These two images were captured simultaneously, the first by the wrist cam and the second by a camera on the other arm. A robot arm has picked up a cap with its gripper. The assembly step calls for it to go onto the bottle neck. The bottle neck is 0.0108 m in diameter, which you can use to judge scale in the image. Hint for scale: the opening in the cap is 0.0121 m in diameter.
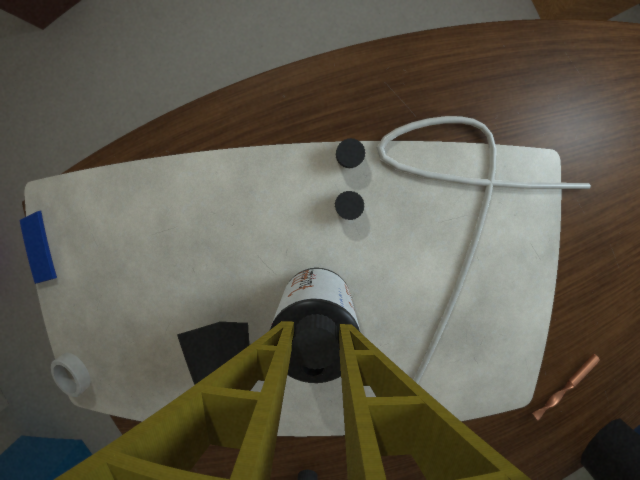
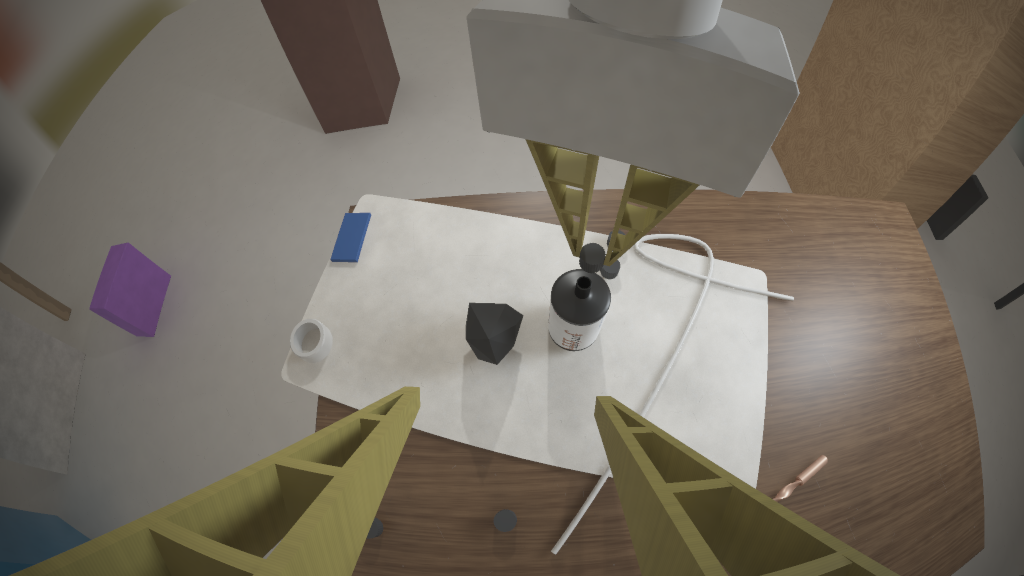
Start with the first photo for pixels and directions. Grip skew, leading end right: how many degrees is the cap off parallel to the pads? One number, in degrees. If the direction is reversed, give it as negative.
0.9
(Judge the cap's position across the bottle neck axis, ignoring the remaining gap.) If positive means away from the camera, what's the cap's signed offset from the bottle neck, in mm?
-16.2 mm
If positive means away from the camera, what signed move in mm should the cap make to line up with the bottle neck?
+16.2 mm
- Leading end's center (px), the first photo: (316, 334)
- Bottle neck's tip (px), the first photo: (313, 367)
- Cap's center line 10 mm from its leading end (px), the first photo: (315, 346)
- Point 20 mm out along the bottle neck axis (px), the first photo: (311, 394)
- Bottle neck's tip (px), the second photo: (584, 282)
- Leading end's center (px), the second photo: (591, 262)
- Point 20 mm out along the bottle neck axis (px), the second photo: (587, 268)
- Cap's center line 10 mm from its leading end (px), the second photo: (592, 255)
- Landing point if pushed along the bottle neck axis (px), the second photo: (591, 263)
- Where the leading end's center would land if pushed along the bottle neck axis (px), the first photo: (316, 332)
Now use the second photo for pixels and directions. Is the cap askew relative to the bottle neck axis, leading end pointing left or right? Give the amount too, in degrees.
Right, 1.0 degrees
